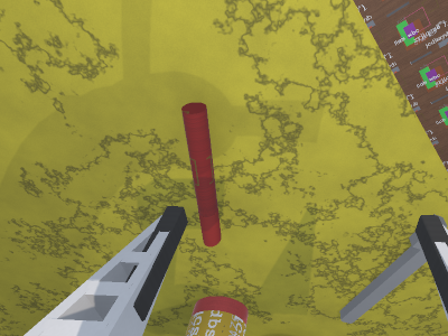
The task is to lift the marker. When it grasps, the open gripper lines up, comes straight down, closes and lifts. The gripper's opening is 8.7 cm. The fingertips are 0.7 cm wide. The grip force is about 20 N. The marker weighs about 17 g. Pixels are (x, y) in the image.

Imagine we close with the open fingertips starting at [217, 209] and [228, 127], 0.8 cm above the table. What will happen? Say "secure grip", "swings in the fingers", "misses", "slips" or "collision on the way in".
collision on the way in
